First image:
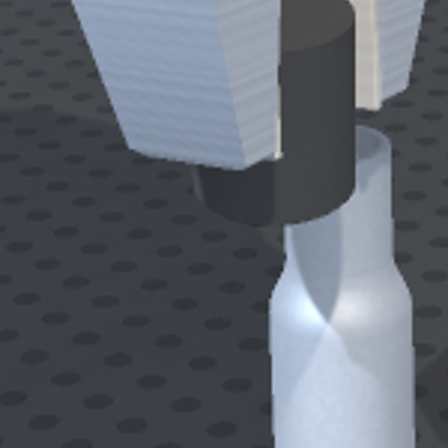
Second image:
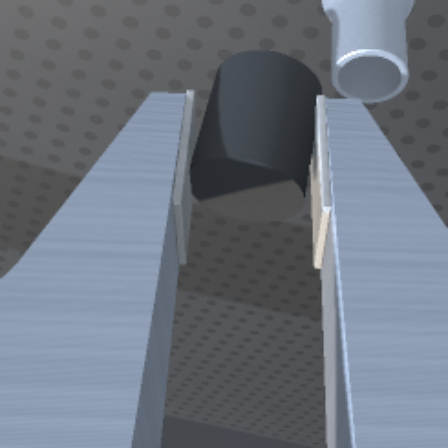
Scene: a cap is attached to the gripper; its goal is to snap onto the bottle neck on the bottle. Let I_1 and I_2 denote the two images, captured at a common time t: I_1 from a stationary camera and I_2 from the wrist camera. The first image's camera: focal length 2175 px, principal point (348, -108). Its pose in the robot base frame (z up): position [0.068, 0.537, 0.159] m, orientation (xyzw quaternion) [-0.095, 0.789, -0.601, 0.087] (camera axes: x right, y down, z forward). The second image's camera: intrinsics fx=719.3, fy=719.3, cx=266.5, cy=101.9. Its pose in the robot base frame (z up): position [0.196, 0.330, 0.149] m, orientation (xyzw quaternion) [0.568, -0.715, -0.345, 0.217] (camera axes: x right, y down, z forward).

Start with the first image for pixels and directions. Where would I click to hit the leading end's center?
(275, 185)

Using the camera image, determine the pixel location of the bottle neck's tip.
(336, 143)

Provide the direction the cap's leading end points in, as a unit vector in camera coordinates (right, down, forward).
[0.01, 0.93, 0.38]

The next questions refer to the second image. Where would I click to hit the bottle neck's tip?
(369, 78)

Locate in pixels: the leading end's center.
(269, 85)

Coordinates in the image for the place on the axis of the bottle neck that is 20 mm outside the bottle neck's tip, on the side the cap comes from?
(371, 195)

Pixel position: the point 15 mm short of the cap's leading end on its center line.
(249, 173)

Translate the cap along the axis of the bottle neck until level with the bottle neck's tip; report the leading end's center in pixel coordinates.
(269, 79)

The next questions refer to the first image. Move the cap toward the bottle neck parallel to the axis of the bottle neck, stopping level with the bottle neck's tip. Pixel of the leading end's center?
(275, 195)

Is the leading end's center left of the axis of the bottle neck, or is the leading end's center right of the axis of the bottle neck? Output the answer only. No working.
Left

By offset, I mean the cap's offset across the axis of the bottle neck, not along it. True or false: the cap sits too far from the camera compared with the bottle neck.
False

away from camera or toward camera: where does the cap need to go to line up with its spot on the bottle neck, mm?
away from camera, 12.9 mm

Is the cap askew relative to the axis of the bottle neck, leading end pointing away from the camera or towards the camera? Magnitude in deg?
Away, 7°
